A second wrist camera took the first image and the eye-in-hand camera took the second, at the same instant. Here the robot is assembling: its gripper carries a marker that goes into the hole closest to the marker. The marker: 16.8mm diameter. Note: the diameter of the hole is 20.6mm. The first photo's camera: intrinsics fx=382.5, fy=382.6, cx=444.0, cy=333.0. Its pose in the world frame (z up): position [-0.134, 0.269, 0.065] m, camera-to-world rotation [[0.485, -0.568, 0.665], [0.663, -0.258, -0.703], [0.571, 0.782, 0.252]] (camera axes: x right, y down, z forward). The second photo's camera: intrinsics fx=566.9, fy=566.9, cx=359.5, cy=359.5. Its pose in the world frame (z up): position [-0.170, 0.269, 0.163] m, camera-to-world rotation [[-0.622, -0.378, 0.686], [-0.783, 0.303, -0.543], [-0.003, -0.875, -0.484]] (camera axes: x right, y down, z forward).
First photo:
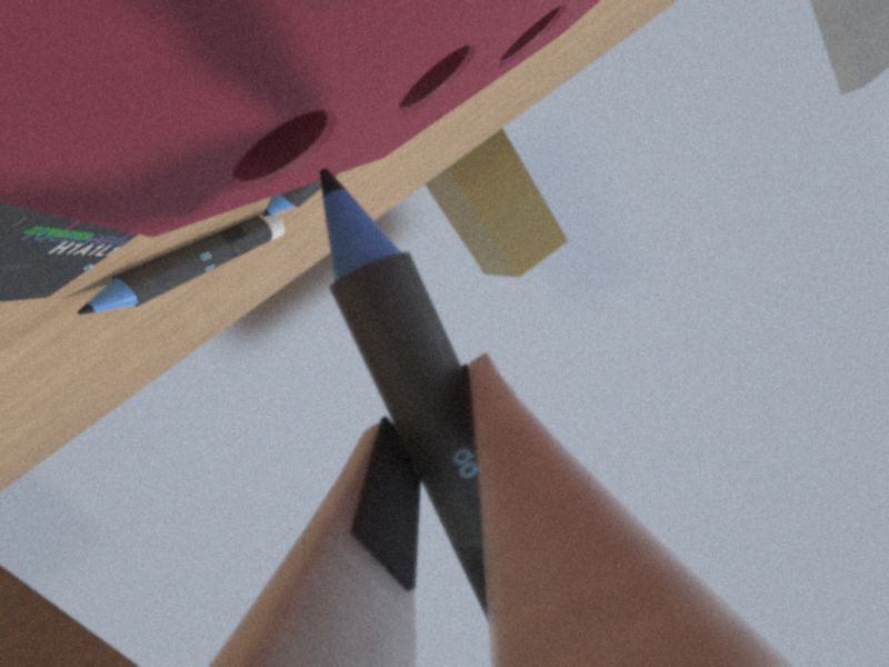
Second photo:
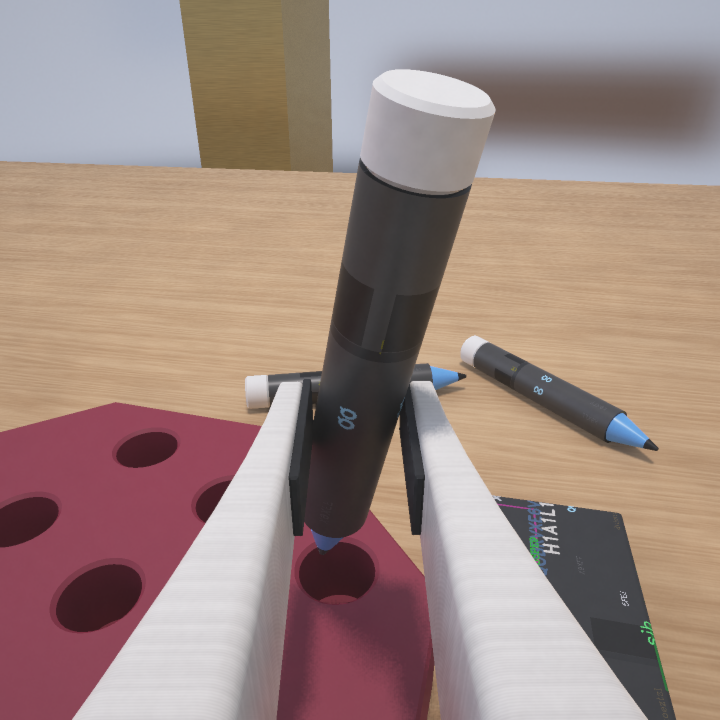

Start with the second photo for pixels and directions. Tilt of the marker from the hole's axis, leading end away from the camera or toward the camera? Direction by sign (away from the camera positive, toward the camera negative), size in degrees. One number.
12
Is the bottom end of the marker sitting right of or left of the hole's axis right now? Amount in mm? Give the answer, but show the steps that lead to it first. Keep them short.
Leading end at (322, 552), hole at (337, 568)
Gap along the axis ≈ 6.3 mm
Pushed straight in, it lands at (323, 568)
Its miss has a component of 13.7 px left
Scale that way ≈ 3.73 px/mm
Offset = 13.7 / 3.73 = 3.7 mm
Answer: 3.7 mm left
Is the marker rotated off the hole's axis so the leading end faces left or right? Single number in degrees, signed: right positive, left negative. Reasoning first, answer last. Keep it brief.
Leading end at (322, 552)
50 mm back along its center line: (353, 424)
If it were straight, that would be at (314, 391)
The difference has a component of 37.1 px right
At about 4.68 px/mm, that's 37.1 / 4.68 = 7.9 mm
Its back end leans asin(7.9 / 50) = 9° that way, so its leading end points left
Answer: -9
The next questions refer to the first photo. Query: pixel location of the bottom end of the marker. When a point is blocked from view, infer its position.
(323, 170)
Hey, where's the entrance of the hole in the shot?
(286, 152)
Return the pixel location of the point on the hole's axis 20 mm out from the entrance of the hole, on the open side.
(354, 243)
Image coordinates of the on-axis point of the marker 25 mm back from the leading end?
(380, 292)
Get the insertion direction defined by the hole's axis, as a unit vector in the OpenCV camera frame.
[-0.57, -0.78, -0.25]
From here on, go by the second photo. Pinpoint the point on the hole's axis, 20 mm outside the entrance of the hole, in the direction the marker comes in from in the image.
(335, 512)
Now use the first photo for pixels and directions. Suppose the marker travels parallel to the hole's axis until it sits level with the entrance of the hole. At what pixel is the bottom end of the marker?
(301, 139)
